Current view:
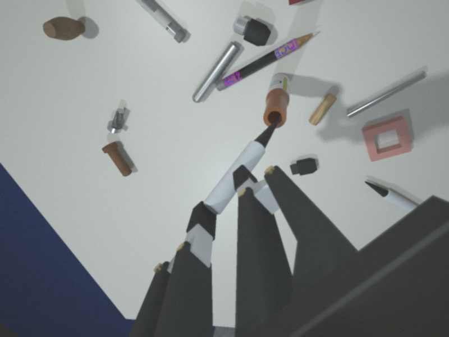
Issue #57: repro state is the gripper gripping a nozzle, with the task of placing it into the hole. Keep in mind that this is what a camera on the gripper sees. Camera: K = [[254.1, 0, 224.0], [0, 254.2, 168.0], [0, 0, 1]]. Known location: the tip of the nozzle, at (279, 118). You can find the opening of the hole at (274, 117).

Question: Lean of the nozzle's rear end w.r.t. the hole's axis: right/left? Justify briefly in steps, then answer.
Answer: Tip at (279, 118)
50 mm back along its center line: (242, 167)
If it were straight, that would be at (275, 149)
The difference has a component of 32.1 px left
At about 1.61 px/mm, that's 32.1 / 1.61 = 19.9 mm
Its rear end leans asin(19.9 / 50) = 23° that way, so its tip points right
Answer: Left
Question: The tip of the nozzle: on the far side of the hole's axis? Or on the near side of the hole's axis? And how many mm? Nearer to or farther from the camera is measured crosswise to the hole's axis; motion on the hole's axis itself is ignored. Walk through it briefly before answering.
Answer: Tip at (279, 118), hole at (274, 117)
Gap along the axis ≈ 1.9 mm
Pushed straight in, it lands at (279, 117)
Its miss has a component of 0.7 px to the near side
Scale that way ≈ 1.28 px/mm
Offset = 0.7 / 1.28 = 0.5 mm
Answer: 0.5 mm to the near side
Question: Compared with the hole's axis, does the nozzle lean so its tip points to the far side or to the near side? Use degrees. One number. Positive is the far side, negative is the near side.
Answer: -28
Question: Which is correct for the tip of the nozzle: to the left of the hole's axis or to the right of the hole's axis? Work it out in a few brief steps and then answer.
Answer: Tip at (279, 118), hole at (274, 117)
Gap along the axis ≈ 1.9 mm
Pushed straight in, it lands at (279, 117)
Its miss has a component of 4.3 px right
Scale that way ≈ 1.35 px/mm
Offset = 4.3 / 1.35 = 3.2 mm
Answer: Right
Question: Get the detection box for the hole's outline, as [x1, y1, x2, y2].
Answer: [267, 110, 282, 124]
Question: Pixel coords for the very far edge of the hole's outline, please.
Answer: (273, 124)
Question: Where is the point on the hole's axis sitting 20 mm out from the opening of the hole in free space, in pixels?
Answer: (273, 128)
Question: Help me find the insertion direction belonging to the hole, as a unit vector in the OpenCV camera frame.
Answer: [0.22, -0.52, 0.82]
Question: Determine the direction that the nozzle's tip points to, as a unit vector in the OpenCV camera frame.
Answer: [0.57, -0.73, 0.37]
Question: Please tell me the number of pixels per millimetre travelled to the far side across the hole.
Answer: 1.3
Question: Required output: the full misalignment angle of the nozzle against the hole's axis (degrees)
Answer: 36
